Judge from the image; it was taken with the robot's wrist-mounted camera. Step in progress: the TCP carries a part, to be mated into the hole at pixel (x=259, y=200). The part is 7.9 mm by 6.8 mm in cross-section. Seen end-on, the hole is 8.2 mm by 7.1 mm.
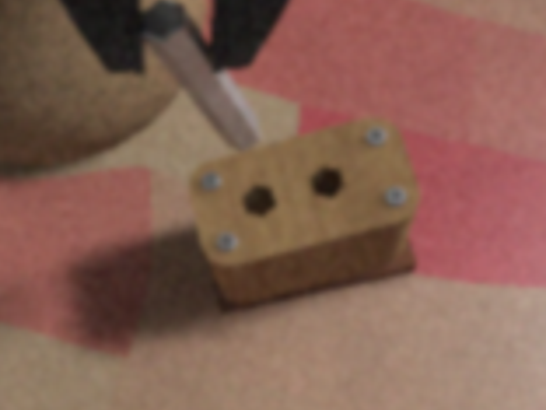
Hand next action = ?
Swing the part's tail end 11° to the right, pivoting on its leading end. Twist it 11° anticlockwise, as seen from its tail end. Shift the part 0.6 mm to the right and 5.7 mm nearer to the camera. Then slide it straight in.
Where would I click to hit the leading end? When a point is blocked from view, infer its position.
(243, 134)
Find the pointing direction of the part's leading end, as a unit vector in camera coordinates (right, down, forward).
[0.33, 0.23, 0.92]
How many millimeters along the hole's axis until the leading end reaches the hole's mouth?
23.5 mm
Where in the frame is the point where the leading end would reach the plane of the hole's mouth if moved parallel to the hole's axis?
(252, 177)
